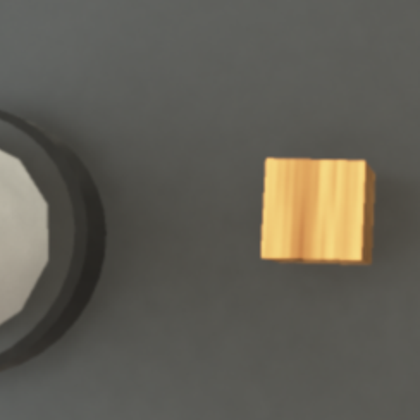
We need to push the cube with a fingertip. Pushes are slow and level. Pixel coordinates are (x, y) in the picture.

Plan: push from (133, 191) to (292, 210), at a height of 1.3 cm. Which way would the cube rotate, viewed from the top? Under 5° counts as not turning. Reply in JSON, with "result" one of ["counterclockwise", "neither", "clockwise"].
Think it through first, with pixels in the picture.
In the picture, it goes mostly right.
The center of mass is at (321, 213).
The push's line passes through the center of mass.
Pushing right, through the center of mass, slides it with almost no turn.
Answer: {"result": "neither"}
